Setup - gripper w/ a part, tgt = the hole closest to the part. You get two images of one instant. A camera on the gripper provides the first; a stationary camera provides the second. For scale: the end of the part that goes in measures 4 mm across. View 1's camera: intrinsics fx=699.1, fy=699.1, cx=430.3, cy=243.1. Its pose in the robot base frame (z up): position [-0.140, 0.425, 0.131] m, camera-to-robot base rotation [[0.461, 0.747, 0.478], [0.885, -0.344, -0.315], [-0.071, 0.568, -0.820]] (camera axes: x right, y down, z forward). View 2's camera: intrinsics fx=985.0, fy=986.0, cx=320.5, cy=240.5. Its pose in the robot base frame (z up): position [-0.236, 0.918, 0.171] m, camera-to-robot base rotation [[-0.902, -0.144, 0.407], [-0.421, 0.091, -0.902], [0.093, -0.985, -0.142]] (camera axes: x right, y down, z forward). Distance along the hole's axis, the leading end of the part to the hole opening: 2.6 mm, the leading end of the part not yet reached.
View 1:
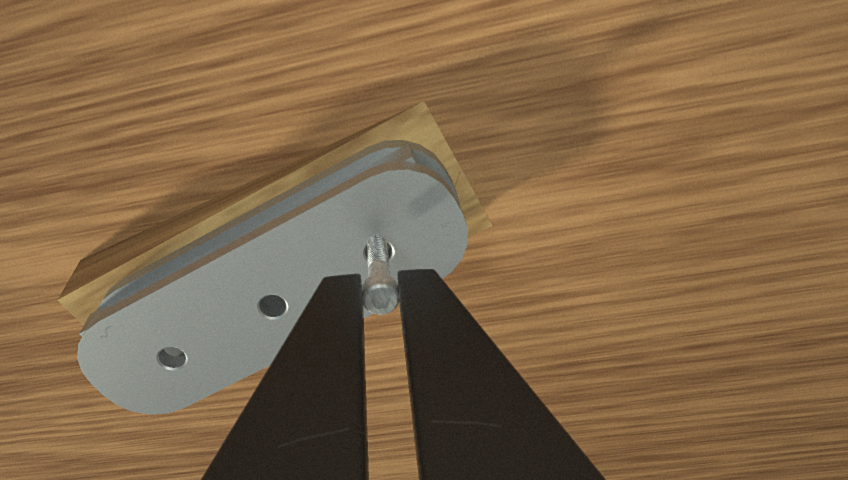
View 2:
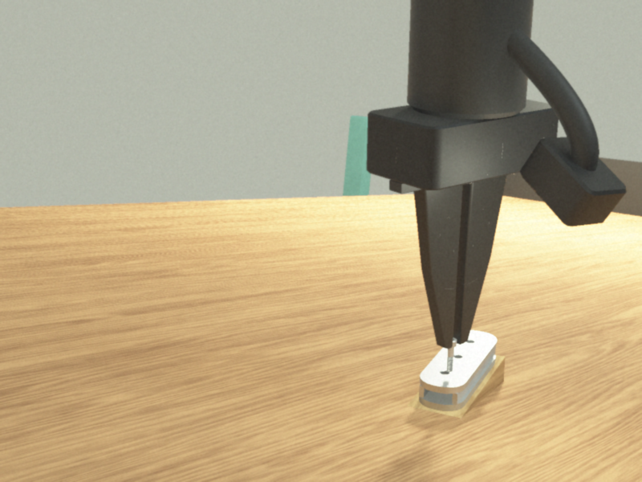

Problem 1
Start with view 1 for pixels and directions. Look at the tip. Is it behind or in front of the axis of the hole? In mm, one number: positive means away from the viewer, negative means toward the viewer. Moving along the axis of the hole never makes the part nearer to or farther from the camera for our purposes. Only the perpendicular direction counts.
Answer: -4
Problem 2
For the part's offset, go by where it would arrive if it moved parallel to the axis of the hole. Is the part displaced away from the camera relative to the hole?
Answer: No
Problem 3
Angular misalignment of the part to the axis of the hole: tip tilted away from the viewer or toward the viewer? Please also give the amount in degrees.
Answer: 0°
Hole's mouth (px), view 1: [378, 252]
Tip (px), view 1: [376, 243]
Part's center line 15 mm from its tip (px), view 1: [379, 285]
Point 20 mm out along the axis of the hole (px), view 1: [383, 310]
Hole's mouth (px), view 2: [444, 372]
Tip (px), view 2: [449, 370]
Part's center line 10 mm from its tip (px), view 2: [450, 354]
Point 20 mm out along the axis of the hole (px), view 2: [446, 341]
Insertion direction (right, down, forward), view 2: [-0.01, 0.95, 0.31]
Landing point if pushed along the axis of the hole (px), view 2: [449, 374]
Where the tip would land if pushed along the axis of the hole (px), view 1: [376, 236]
